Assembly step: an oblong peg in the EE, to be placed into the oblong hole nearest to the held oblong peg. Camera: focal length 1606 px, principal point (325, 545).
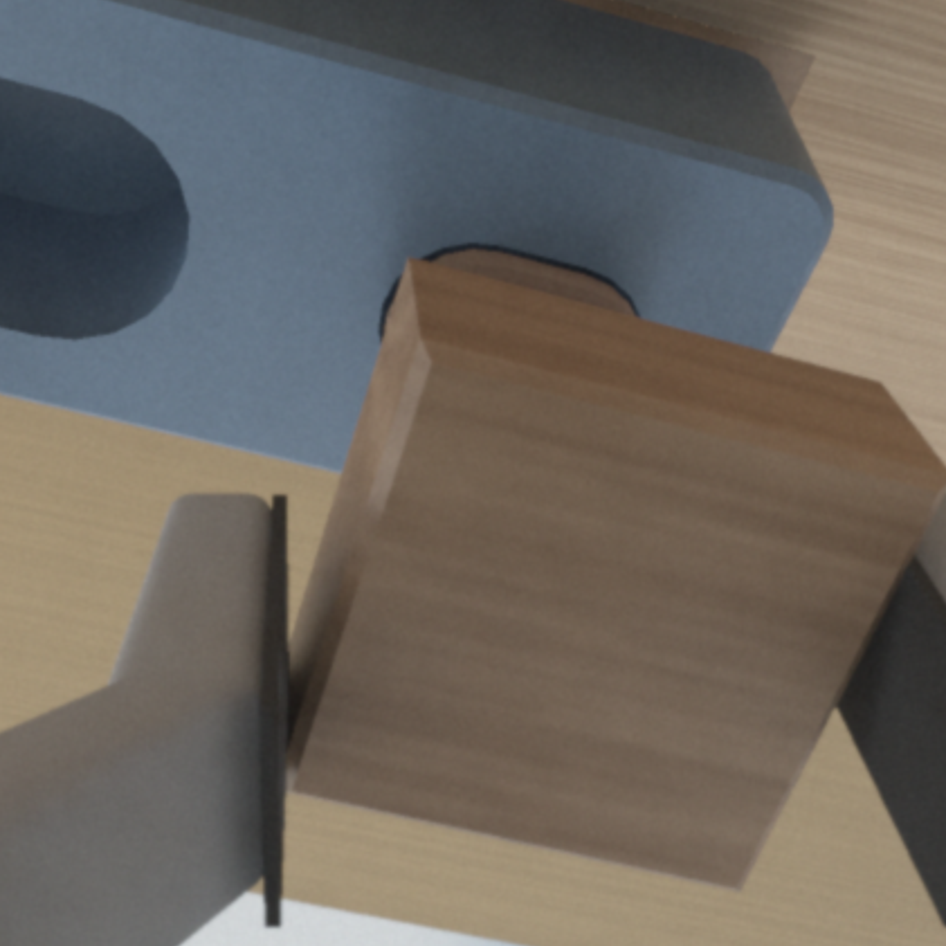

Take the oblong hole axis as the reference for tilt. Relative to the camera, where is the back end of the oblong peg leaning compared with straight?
Toward the camera
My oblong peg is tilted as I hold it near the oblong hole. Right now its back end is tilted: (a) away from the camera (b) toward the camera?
b
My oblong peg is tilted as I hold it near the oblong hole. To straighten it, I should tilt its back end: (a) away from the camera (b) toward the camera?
a
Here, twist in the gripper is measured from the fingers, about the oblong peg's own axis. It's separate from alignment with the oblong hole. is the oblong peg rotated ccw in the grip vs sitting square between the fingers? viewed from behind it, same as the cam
no
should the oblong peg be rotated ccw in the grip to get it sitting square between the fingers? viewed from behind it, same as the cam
yes
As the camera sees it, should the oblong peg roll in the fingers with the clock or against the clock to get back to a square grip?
against the clock
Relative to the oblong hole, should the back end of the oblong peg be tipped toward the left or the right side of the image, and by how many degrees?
Toward the left side, 3 degrees
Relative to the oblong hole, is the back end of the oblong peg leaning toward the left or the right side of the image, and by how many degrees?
Toward the right side, 3 degrees
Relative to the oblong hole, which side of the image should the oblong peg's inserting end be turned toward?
Right
